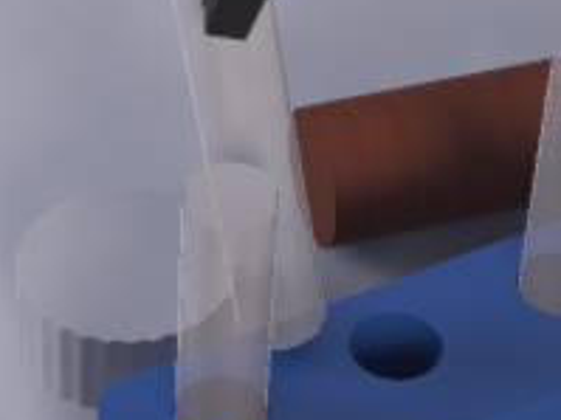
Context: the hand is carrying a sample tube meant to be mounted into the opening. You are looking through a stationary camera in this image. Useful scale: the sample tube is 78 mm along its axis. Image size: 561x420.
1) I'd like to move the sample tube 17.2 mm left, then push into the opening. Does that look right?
Not yet. That move goes the wrong way. Swing the sample tube's tail end 10 degrees right, pivoting on its tip. Move the sample tube 17.2 mm right. Then push it straight in.

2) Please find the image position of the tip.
(281, 321)

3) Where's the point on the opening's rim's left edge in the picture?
(348, 342)

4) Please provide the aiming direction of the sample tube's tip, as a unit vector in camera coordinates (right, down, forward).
[0.17, 0.69, 0.70]

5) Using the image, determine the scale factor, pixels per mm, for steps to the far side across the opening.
4.8

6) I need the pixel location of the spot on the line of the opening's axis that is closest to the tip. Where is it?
(397, 332)

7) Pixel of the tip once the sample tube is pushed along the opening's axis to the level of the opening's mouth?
(281, 334)

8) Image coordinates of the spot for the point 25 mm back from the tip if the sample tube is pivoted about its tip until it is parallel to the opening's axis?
(290, 198)
